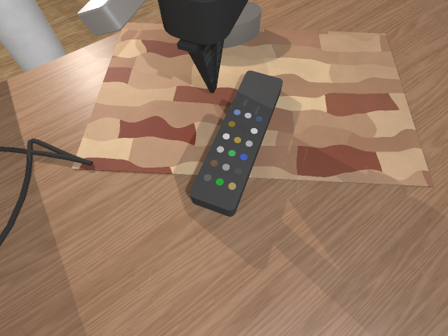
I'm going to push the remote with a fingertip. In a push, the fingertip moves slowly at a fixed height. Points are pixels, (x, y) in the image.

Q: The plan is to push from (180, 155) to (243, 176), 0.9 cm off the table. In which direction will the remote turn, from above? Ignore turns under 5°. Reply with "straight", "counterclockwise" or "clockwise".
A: counterclockwise
